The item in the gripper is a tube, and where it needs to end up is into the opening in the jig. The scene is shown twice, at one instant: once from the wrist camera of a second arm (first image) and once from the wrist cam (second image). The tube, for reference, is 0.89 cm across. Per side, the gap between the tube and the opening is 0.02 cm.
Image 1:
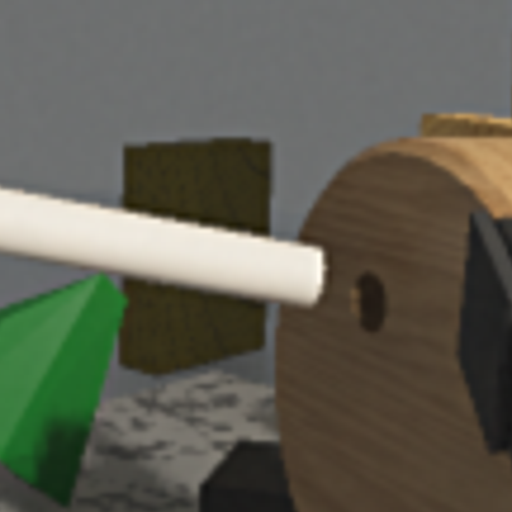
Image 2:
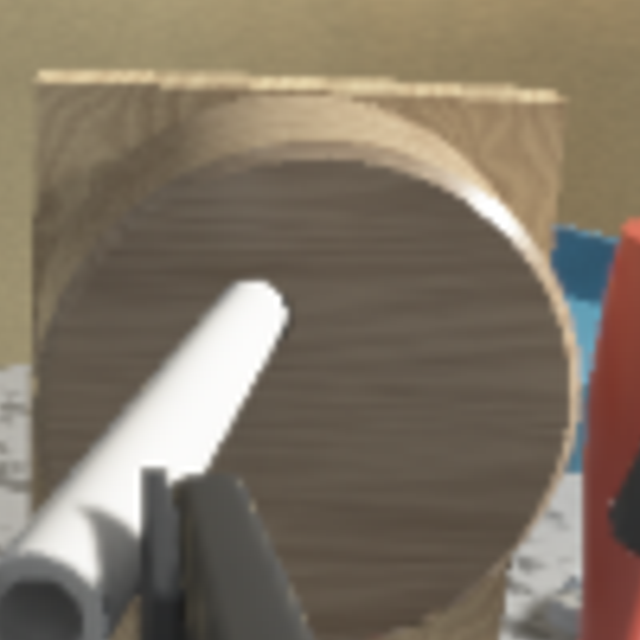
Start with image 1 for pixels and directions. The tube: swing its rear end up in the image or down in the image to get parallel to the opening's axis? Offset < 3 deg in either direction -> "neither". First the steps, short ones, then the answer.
Tip at (311, 278)
30 mm back along its center line: (111, 242)
If it were straight, that would be at (118, 291)
The difference has a component of 50.5 px up in the image
At about 7.3 px/mm, that's 50.5 / 7.3 = 6.9 mm
Its rear end leans asin(6.9 / 30) = 13° that way, so its tip points down in the image
Answer: down

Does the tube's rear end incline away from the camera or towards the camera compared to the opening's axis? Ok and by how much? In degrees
away, 9 deg

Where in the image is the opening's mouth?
(369, 302)

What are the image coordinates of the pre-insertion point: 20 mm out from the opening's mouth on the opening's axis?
(248, 312)

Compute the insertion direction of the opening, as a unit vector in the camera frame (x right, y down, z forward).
[0.90, -0.03, 0.42]

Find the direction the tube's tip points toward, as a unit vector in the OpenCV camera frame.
[0.95, 0.18, 0.26]

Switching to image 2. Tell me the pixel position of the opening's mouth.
(259, 318)

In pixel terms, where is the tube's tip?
(250, 314)

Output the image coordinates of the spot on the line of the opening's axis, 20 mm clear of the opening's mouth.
(274, 372)

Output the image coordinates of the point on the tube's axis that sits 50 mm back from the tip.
(205, 380)

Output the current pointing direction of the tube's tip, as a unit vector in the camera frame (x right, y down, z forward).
[0.19, -0.21, 0.96]

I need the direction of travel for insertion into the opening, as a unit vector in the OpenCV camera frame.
[0.00, -0.40, 0.92]

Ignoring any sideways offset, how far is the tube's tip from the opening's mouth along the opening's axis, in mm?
8.8 mm

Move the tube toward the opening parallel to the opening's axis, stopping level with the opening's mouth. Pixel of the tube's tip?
(244, 292)

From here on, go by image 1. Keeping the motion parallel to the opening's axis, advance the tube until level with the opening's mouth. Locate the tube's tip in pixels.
(363, 274)

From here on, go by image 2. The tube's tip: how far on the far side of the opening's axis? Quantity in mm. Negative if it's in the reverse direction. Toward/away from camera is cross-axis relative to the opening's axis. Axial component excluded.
-4.2
